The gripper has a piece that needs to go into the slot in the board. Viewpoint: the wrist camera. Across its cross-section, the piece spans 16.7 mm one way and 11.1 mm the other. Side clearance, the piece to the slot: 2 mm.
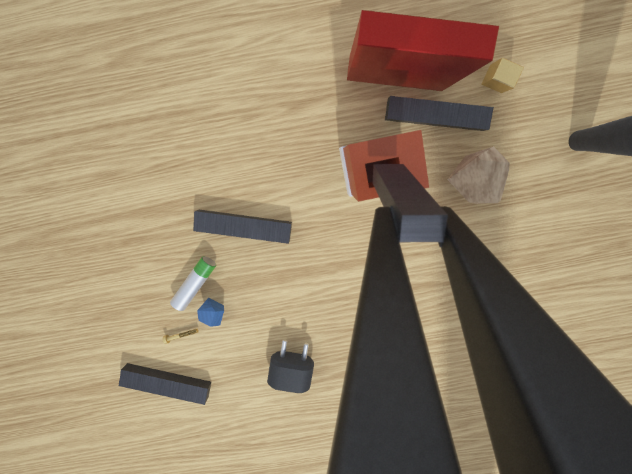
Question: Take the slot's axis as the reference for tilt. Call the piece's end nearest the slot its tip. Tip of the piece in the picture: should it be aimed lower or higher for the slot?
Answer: lower
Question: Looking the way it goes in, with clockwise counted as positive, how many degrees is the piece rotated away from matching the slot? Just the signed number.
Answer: +11
